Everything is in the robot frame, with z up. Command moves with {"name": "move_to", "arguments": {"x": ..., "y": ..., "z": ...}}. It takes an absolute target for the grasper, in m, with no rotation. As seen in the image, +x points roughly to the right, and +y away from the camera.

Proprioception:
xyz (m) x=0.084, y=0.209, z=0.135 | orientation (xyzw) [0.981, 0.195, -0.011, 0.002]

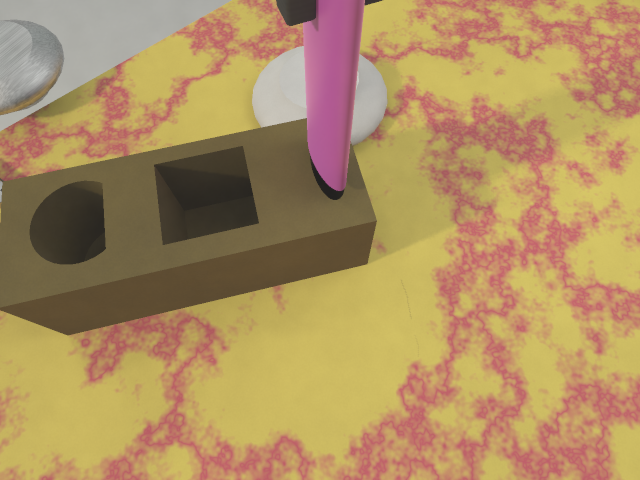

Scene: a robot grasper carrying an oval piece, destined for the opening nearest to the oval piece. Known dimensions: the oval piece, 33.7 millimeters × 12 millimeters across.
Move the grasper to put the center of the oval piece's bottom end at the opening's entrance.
{"name": "move_to", "arguments": {"x": 0.084, "y": 0.210, "z": 0.130}}
